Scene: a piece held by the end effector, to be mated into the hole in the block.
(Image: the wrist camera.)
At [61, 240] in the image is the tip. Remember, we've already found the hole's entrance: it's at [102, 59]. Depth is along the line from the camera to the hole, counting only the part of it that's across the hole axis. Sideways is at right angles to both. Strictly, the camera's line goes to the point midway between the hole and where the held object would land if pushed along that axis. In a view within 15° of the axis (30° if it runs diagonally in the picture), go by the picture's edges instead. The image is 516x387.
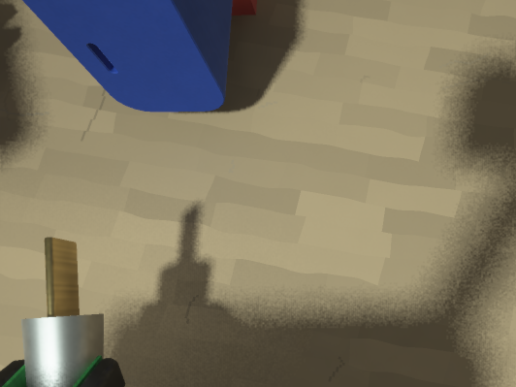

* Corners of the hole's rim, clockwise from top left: [86, 44], [94, 44], [118, 72], [110, 72]
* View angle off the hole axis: 57°
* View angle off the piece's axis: 83°
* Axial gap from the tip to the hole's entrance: 5.1 cm
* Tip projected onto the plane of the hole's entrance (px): [91, 46]

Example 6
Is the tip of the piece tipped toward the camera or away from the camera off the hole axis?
Toward

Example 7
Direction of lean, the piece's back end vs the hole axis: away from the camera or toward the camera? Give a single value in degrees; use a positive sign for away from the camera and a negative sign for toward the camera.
+8

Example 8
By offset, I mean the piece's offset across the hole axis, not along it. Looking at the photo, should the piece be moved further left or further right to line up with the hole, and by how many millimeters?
Further right, 3 mm

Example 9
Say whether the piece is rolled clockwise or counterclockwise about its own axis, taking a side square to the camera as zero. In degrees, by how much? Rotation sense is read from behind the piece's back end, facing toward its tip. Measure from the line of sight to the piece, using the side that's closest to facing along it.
Counterclockwise, 27°

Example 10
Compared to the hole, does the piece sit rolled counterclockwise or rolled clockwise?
Clockwise

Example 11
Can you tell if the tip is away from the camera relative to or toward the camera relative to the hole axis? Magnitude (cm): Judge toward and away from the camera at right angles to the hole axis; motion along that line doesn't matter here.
Toward, 0.4 cm

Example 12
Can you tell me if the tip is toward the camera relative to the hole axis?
Yes

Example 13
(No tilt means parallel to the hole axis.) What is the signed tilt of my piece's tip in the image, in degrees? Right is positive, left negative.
-9°

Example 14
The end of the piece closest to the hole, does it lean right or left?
It leans left.
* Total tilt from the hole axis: 12°
